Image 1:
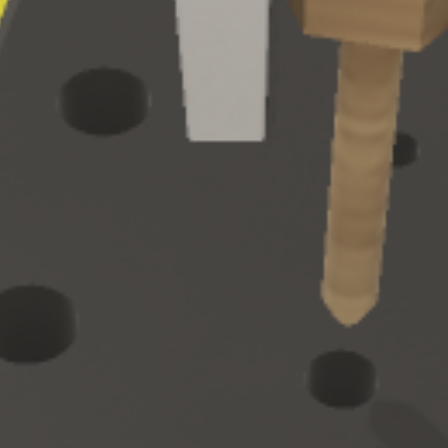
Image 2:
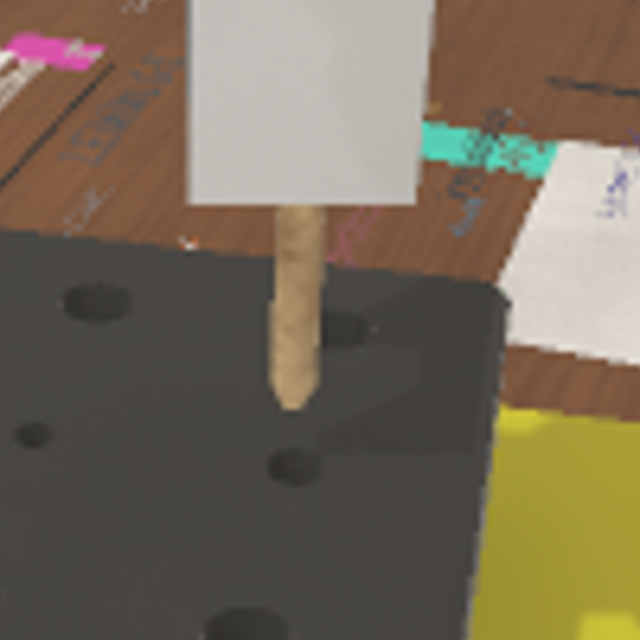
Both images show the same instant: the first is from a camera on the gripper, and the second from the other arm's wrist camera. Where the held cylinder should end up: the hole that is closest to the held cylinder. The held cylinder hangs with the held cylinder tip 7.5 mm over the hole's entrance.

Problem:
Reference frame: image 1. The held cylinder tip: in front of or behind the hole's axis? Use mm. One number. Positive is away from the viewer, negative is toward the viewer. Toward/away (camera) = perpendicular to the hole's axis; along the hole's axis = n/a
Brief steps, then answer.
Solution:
Image 1: leading end at x=348, y=315, hole at x=342, y=379
Image 2: leading end at x=292, y=404, hole at x=295, y=466
Let g be the gap along the axis, d the offset away from image 1's camera, and s the offset to the right in image 1
s ≈ 0.0 mm
In image 1 it looks 5.1 mm out along the axis: 0.62 g + 0.78 d = 5.1
In image 2 it looks 6.1 mm out along the axis: 0.82 g + 0.02 d + 0.58 s = 6.1
Solving: g = 7.4 mm, d = 0.6 mm
So: 0.6
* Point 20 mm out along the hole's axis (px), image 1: x=358, y=215
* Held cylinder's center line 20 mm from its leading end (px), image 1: x=363, y=139
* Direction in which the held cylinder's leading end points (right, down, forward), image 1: [0.00, 0.56, 0.83]
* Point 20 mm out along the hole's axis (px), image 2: x=303, y=293
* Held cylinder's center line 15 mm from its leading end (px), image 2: x=298, y=270
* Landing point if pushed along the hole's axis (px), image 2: x=290, y=466
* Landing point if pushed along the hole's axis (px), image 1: x=342, y=373
